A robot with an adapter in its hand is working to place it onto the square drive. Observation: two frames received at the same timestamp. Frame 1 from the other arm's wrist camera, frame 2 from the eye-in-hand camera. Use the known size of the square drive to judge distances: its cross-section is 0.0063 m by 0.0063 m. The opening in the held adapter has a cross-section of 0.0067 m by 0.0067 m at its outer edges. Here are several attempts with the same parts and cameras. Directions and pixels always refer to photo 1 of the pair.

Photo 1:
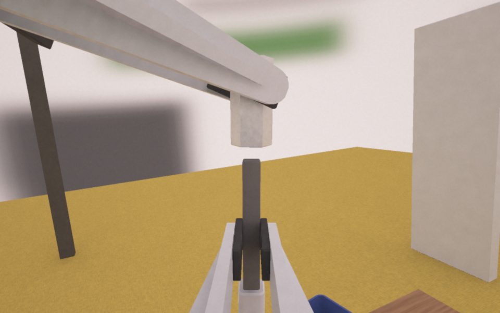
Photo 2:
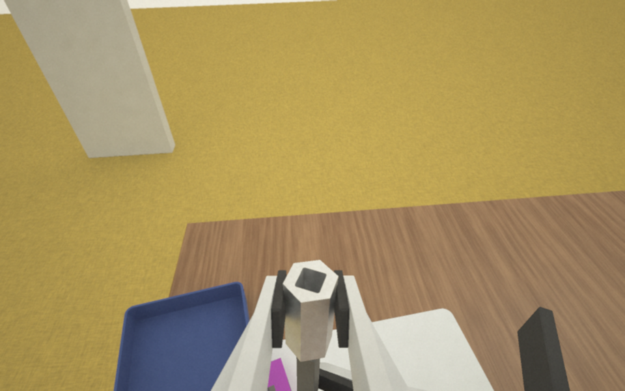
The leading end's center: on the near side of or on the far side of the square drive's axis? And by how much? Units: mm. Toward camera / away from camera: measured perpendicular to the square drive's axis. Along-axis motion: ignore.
0.0 mm
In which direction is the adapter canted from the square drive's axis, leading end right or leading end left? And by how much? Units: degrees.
0°
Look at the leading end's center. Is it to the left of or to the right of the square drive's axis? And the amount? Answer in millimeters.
0.0 mm
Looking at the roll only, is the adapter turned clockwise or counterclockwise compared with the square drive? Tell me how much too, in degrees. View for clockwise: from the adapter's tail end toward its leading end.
0°
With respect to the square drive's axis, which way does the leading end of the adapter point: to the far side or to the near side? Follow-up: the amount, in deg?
0°
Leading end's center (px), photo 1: (251, 145)
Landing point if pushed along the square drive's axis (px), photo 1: (251, 159)

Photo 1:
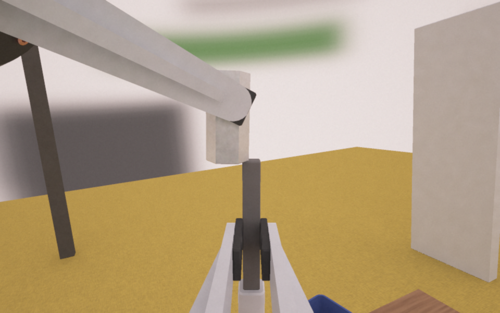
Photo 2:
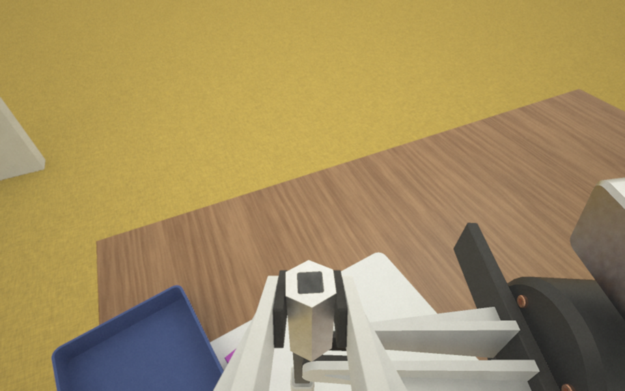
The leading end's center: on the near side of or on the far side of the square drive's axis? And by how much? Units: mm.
2.9 mm to the near side
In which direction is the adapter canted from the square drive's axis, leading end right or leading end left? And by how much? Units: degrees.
1° left
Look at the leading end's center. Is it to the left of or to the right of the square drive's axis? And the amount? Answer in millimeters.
8.3 mm left
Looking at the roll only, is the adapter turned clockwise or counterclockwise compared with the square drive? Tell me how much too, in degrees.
3° counterclockwise
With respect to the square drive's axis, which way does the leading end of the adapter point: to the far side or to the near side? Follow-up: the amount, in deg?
0°
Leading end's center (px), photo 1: (227, 160)
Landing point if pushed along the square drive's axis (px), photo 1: (227, 161)

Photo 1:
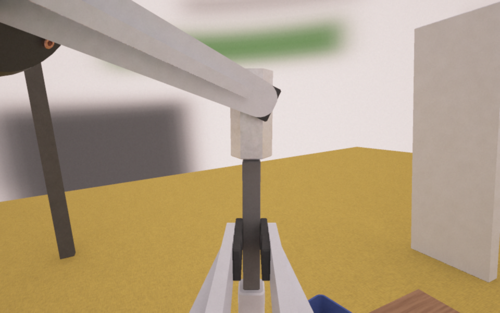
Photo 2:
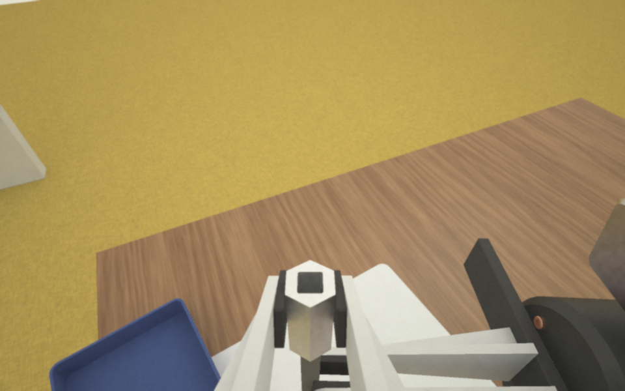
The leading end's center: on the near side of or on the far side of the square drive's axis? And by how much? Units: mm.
0.0 mm
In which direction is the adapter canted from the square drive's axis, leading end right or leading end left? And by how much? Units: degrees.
0°
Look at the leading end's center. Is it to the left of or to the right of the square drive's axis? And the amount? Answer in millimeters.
0.0 mm
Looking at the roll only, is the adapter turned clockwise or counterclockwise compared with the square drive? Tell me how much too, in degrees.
0°
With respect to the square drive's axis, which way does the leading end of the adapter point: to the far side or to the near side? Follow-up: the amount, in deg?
0°
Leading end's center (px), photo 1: (251, 156)
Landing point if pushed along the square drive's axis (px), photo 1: (251, 159)

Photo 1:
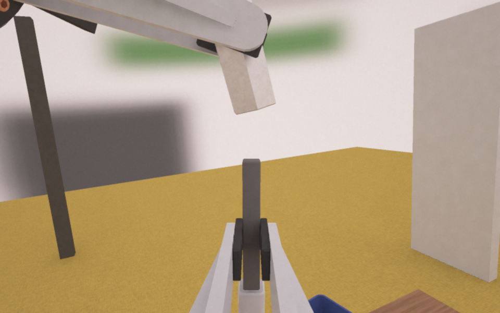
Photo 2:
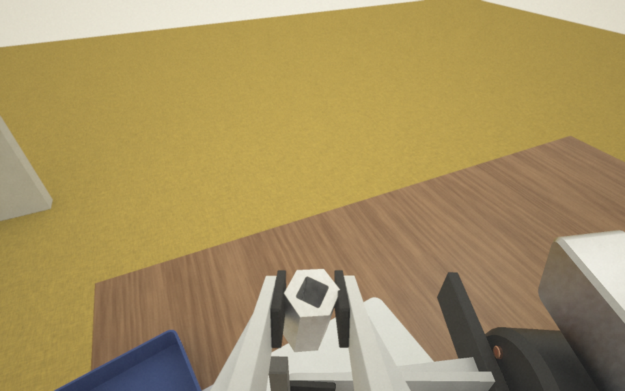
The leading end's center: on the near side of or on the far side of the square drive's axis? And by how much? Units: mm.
9.2 mm to the near side
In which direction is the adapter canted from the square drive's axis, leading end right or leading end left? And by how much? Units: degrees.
15° right
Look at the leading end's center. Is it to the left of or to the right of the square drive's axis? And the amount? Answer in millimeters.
1.0 mm right
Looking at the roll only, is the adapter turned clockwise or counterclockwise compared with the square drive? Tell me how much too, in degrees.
23° clockwise
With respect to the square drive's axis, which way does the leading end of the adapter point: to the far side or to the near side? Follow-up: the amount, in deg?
5° to the far side
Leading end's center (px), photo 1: (254, 108)
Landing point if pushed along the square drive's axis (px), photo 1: (254, 165)

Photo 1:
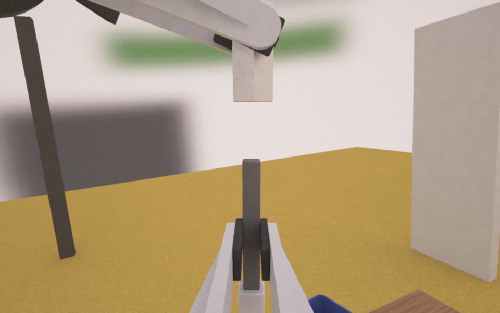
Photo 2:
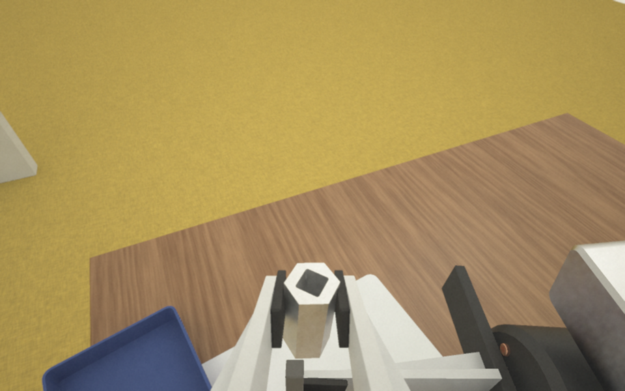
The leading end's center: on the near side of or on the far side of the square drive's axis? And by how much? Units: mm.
3.6 mm to the near side
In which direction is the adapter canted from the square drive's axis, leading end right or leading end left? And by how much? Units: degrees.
0°
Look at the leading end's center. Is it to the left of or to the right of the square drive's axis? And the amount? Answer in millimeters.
0.3 mm right
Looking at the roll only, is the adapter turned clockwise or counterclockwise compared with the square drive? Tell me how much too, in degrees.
27° clockwise
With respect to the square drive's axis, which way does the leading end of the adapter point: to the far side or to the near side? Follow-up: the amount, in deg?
2° to the far side
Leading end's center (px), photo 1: (252, 101)
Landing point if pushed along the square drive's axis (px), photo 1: (252, 161)

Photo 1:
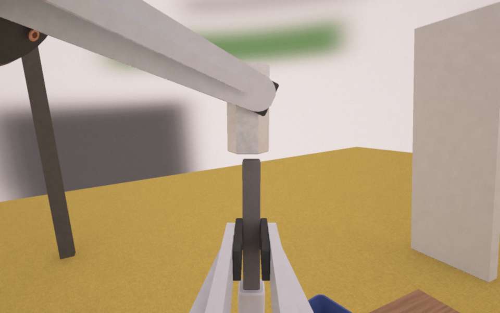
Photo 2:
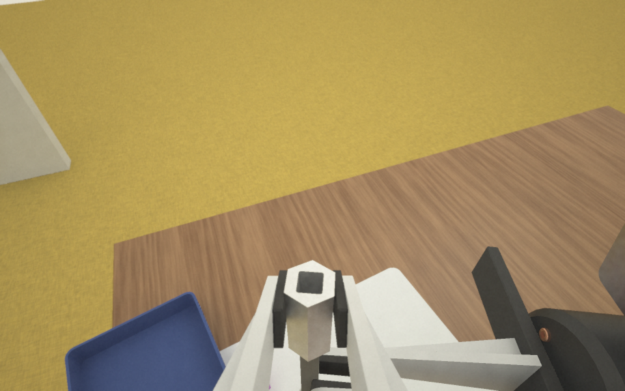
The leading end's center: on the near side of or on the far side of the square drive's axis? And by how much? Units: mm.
0.1 mm to the near side
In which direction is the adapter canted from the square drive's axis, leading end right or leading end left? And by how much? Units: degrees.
0°
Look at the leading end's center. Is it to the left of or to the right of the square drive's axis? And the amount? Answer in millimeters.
1.2 mm left
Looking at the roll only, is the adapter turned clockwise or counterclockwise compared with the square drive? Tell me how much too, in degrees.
2° clockwise
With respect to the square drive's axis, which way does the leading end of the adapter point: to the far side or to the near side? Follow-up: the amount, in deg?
0°
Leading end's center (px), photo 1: (248, 151)
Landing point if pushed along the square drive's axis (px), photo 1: (248, 159)
